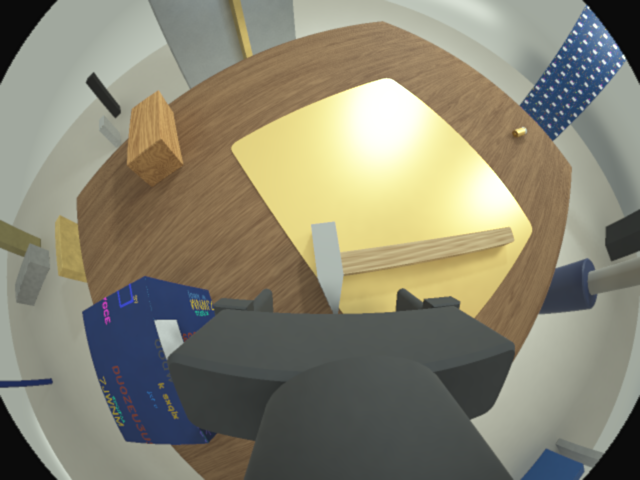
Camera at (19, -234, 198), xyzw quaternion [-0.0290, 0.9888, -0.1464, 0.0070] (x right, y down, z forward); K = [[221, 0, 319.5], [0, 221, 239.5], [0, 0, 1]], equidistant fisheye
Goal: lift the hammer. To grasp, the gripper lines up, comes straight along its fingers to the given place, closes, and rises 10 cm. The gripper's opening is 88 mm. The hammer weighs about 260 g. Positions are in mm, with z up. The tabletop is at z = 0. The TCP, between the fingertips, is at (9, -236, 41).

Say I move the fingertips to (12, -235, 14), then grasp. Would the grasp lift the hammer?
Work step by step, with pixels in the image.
Open fingertips: (275, 303) and (381, 303)
Their height above the table: 14 mm
Way in: clear.
The fingers overlap it by 10 mm from their tips.
Width at the pads: 10 mm
Once gripped, the pads press on it about 15° from head-on.
Weight: about 260 g
Center of mass: (347, 260)
The pads can hold that.
Answer: Yes
